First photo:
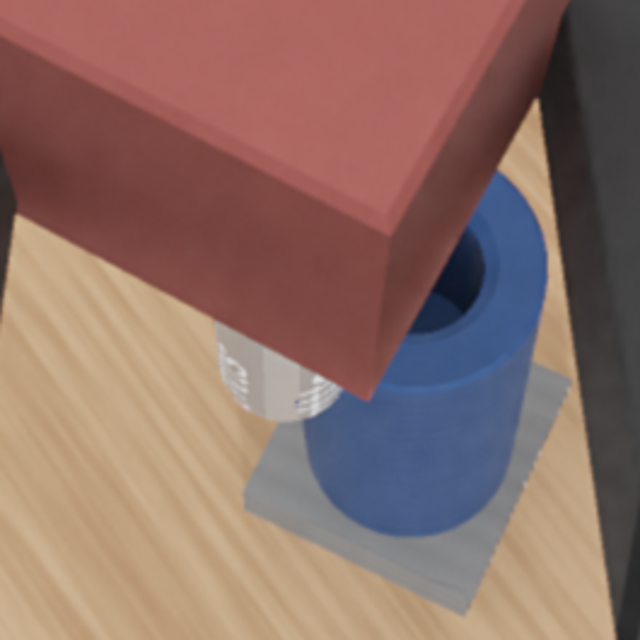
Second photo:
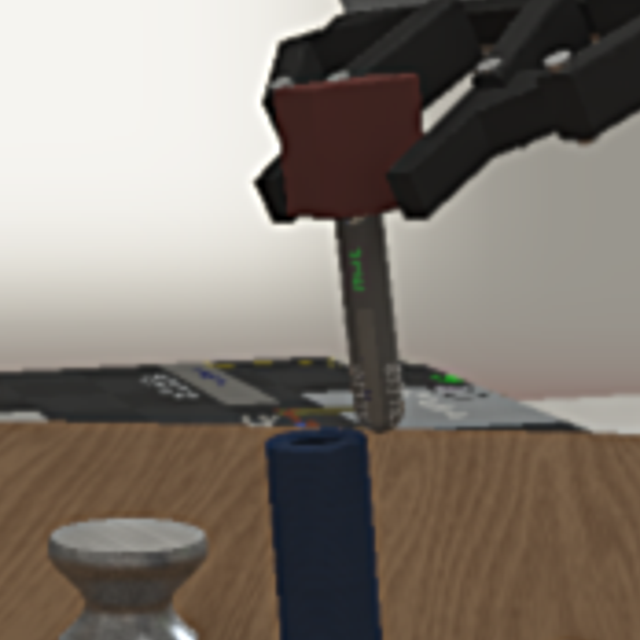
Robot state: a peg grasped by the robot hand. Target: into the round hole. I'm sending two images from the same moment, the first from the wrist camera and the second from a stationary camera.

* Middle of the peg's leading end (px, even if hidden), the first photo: (285, 371)
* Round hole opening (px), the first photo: (414, 262)
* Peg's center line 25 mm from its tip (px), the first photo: (285, 248)
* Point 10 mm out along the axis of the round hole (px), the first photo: (416, 211)
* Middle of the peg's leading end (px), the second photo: (381, 432)
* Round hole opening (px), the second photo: (315, 438)
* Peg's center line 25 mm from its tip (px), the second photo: (367, 298)
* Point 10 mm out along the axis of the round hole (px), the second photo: (311, 385)
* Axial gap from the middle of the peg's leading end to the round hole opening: 0 mm
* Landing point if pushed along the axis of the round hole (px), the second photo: (381, 433)
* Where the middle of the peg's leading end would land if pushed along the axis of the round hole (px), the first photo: (285, 372)

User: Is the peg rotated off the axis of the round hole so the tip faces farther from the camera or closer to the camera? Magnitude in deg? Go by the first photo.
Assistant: 0°

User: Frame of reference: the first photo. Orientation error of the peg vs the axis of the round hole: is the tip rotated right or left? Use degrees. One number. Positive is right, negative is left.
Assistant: -3

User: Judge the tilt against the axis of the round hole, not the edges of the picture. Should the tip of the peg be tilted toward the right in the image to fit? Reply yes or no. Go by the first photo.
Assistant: yes

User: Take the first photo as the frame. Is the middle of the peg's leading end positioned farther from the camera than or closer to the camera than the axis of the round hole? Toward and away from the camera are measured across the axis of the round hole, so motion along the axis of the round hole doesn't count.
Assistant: Closer

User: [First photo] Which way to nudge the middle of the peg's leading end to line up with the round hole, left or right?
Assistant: Right

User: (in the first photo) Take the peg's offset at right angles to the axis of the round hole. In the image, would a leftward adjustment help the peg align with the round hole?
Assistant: No

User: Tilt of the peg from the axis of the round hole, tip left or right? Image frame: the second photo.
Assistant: Right

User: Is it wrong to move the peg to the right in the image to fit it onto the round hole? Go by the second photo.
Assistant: Yes
